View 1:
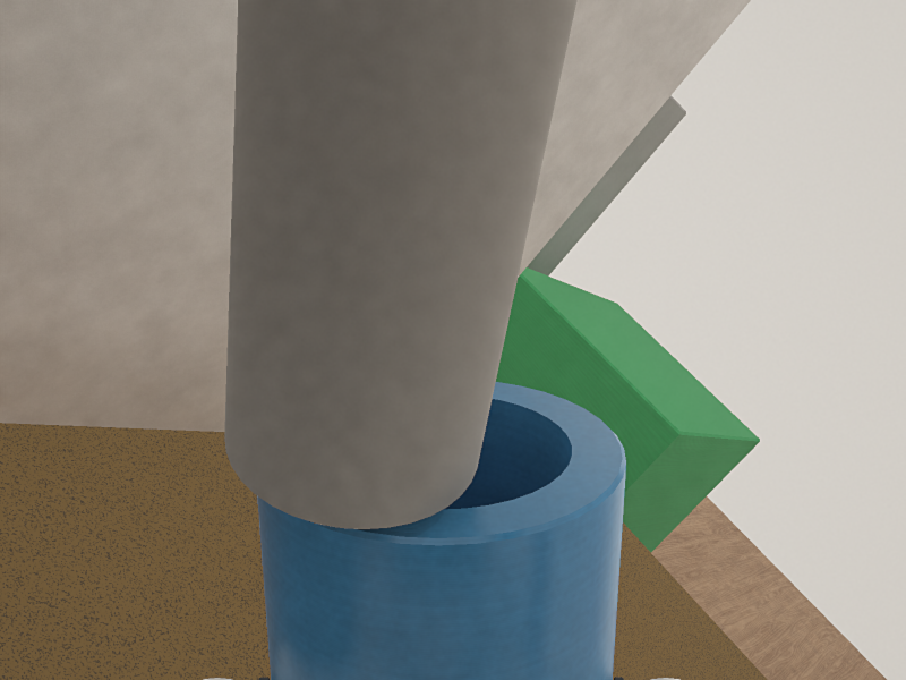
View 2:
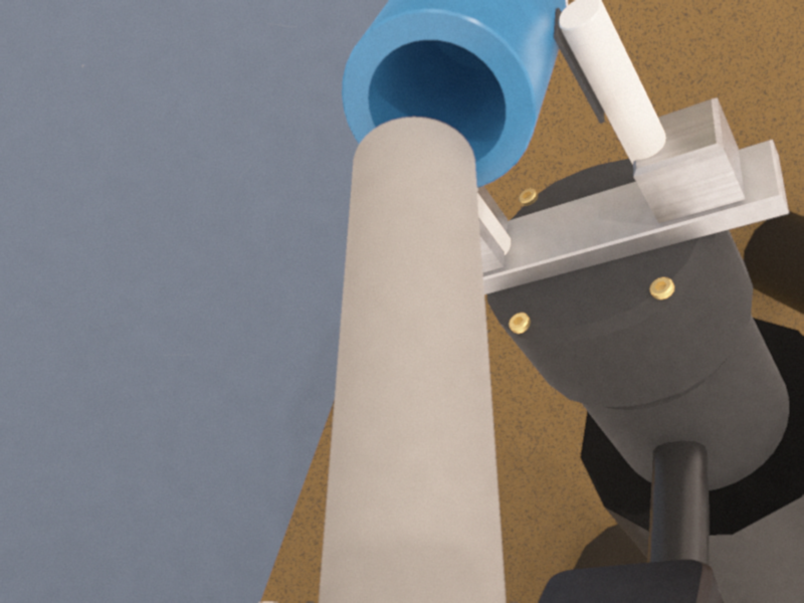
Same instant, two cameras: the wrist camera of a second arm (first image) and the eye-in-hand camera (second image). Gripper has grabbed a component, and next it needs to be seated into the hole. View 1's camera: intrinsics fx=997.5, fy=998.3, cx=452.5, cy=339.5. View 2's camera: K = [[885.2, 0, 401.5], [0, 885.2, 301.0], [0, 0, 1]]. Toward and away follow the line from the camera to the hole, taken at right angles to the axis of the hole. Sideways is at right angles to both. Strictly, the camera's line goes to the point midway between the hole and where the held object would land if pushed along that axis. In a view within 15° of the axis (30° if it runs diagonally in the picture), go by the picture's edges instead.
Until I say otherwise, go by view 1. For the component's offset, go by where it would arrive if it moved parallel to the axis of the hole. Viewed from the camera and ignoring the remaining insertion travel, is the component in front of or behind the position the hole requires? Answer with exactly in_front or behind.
in_front
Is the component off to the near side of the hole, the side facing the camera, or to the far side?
near
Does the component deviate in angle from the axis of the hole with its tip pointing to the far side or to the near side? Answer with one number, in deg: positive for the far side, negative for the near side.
14
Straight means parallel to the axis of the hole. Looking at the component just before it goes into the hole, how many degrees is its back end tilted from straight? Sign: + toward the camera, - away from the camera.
+14°
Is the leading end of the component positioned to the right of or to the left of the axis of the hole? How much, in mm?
Left, 8.0 mm
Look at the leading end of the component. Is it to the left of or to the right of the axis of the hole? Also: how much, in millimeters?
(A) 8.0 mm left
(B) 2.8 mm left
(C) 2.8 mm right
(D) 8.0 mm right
A
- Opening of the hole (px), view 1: [441, 444]
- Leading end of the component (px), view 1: [352, 451]
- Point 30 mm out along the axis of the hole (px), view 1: [439, 123]
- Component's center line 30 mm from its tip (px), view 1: [392, 126]
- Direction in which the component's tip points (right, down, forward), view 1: [-0.15, 0.83, 0.54]
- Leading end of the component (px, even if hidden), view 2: [414, 162]
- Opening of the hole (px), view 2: [435, 107]
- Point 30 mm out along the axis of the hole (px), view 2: [389, 199]
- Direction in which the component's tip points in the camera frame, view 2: [0.01, -0.74, 0.68]
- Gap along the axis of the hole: 2.8 mm
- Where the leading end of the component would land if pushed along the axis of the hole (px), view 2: [417, 155]
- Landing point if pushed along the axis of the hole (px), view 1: [353, 479]
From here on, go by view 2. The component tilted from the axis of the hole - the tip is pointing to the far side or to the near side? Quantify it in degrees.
Near side, 2°
